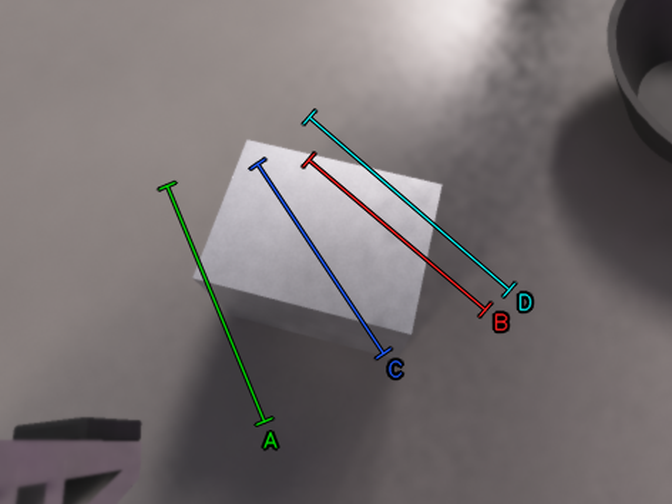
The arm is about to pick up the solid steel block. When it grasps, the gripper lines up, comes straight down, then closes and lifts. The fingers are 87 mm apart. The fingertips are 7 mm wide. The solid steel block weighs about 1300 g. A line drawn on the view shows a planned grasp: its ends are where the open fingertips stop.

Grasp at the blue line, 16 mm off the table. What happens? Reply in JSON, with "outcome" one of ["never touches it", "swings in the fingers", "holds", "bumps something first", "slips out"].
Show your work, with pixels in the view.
Open fingertips: (257, 164) and (383, 353)
Way in: a finger hits the solid steel block at (399, 329).
Answer: {"outcome": "bumps something first"}
